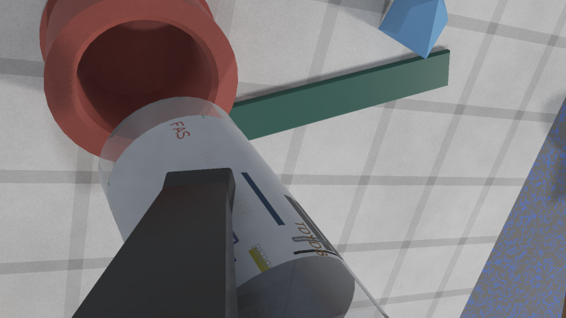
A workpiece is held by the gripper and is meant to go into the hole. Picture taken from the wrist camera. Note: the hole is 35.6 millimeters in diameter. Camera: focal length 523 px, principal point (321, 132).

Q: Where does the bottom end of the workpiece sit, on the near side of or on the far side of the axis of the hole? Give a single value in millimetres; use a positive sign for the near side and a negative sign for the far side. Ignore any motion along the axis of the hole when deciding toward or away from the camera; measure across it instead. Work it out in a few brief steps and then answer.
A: Leading end at (169, 153), hole at (147, 85)
Gap along the axis ≈ 22.7 mm
Pushed straight in, it lands at (156, 113)
Its miss has a component of 29.5 px to the far side
Scale that way ≈ 3.3 px/mm
Offset = 29.5 / 3.3 = 8.9 mm
So: -8.9
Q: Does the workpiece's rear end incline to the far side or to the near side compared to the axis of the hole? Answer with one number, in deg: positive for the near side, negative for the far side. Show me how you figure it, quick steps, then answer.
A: If it were straight, the workpiece would be seen about 31° from end-on
It's seen about 40° from end-on
Its rear end leans 40 - 31 = 9° to the far side, so its leading end points to the near side
So: -9
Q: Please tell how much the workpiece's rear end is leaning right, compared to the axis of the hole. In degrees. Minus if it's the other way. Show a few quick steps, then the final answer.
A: Leading end at (169, 153)
50 mm back along its center line: (259, 305)
If it were straight, that would be at (217, 298)
The difference has a component of 38.2 px right
At about 5.84 px/mm, that's 38.2 / 5.84 = 6.5 mm
Its rear end leans asin(6.5 / 50) = 7° that way, so its leading end points left
So: 7
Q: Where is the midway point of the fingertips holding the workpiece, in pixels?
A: (222, 245)
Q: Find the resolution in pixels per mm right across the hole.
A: 3.8
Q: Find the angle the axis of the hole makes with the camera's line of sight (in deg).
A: 24°
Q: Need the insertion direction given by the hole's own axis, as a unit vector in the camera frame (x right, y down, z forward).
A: [-0.39, -0.46, 0.79]
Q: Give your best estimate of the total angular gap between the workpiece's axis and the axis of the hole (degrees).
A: 11°
